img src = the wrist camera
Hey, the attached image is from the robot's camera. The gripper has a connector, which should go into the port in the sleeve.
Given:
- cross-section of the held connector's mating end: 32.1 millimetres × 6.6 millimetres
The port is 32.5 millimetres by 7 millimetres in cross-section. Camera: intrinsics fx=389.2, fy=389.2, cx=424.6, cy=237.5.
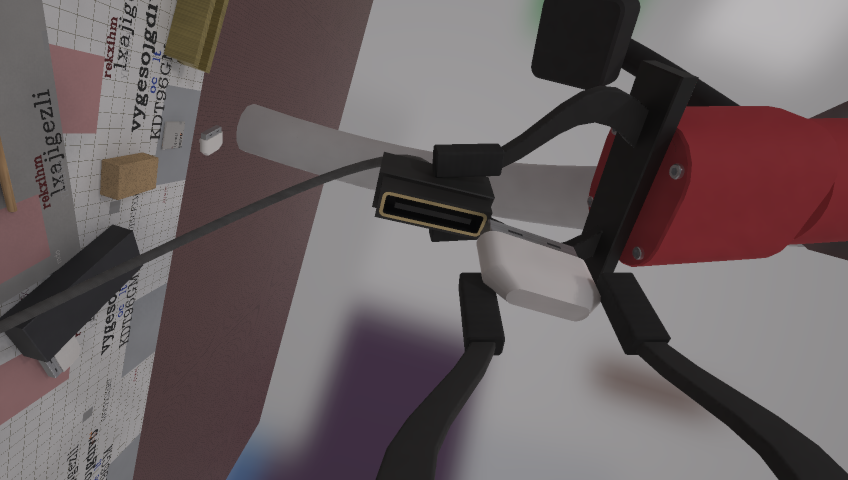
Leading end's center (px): (527, 240)
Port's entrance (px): (433, 214)
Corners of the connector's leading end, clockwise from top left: (488, 218), (574, 246), (562, 260), (479, 233)
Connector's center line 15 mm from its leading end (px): (537, 272)
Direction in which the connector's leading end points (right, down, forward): [-0.01, -0.64, 0.77]
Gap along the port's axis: 3.9 mm
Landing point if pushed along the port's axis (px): (524, 233)
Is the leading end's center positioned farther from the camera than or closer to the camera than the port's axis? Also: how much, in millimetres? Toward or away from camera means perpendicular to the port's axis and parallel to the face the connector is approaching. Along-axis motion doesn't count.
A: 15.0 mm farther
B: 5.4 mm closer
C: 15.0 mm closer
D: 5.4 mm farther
A
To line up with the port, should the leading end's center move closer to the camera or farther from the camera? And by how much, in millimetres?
15.0 mm closer
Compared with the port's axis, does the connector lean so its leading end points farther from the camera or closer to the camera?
Closer
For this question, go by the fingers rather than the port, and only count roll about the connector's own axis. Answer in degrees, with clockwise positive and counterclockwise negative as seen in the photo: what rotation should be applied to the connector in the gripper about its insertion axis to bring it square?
-21°
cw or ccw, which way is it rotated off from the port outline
cw
